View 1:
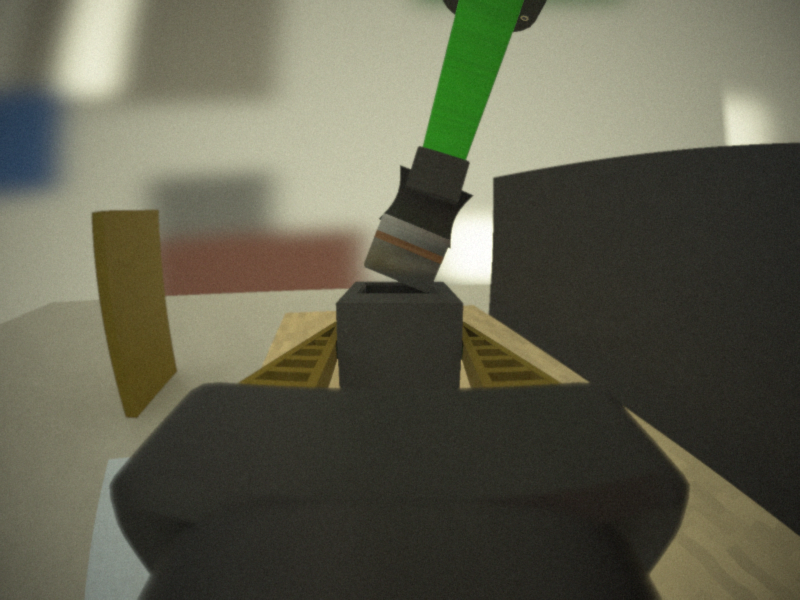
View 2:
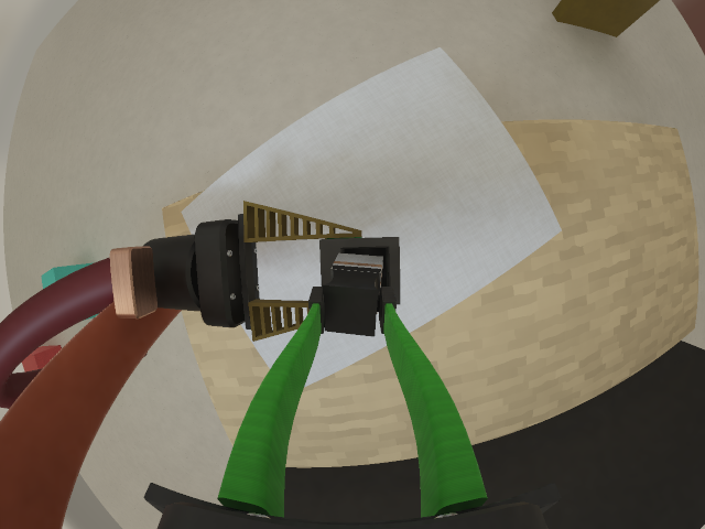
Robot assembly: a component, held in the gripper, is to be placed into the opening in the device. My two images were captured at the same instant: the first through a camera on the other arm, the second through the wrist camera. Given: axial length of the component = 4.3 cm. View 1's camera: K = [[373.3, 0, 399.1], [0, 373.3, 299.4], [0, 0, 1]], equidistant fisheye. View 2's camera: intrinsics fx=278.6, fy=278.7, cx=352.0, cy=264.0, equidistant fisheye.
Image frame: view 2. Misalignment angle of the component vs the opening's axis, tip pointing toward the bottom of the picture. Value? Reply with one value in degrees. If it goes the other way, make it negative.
-22

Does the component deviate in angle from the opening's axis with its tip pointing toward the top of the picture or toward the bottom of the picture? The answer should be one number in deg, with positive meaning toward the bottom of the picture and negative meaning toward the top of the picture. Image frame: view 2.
-22

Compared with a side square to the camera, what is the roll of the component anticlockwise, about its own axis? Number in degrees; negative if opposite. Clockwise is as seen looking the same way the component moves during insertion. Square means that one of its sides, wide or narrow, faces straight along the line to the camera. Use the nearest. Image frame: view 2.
+12

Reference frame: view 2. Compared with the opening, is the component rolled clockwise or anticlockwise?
clockwise

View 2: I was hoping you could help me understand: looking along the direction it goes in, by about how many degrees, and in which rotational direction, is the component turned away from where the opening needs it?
5° clockwise

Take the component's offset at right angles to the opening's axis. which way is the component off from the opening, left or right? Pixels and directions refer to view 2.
left

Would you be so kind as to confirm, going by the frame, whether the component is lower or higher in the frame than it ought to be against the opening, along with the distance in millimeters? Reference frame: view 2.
Lower, 0.7 mm

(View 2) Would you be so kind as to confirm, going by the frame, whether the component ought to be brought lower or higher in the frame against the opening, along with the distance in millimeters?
Higher, 0.7 mm
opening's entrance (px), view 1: (397, 287)
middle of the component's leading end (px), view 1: (399, 273)
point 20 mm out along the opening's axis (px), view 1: (397, 243)
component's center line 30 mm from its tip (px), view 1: (425, 209)
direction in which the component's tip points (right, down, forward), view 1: [-0.37, 0.88, 0.29]
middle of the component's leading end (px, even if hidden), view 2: (360, 273)
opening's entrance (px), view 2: (365, 271)
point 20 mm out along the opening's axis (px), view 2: (366, 274)
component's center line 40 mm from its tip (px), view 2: (350, 308)
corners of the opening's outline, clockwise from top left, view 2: (342, 249), (388, 247), (389, 293), (343, 294)
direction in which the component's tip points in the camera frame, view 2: [0.16, -0.45, 0.88]
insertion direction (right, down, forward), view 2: [0.04, -0.08, 1.00]
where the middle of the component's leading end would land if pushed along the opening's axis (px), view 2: (360, 272)
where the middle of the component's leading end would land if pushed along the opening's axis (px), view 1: (399, 288)
